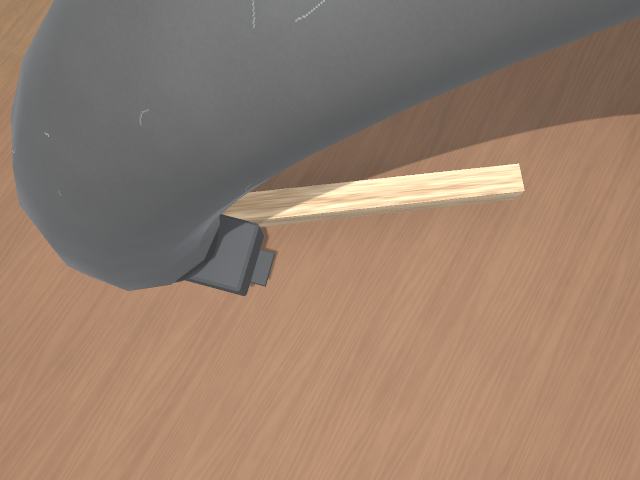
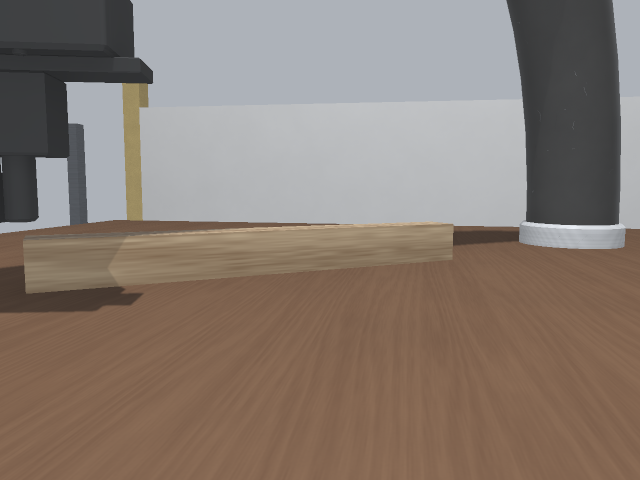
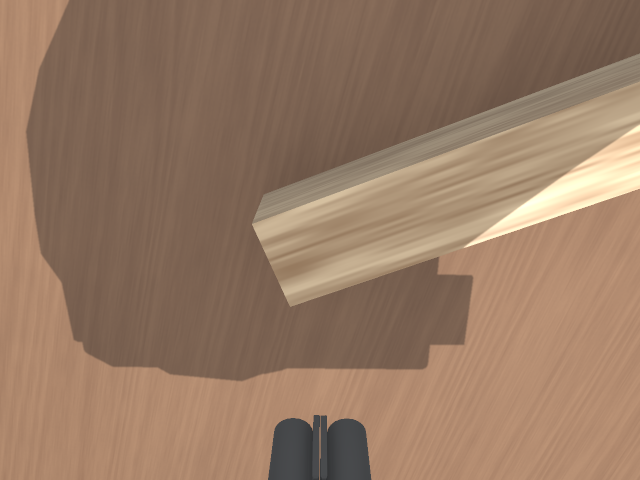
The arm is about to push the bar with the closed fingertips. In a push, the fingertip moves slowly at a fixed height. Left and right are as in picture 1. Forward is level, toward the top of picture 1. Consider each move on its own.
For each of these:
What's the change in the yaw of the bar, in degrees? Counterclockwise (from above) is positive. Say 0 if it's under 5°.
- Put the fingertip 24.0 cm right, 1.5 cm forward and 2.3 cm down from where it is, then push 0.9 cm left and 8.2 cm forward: 16
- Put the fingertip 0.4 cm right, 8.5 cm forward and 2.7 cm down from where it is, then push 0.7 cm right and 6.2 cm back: 15
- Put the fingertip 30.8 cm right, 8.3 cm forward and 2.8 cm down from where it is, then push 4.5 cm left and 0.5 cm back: 0
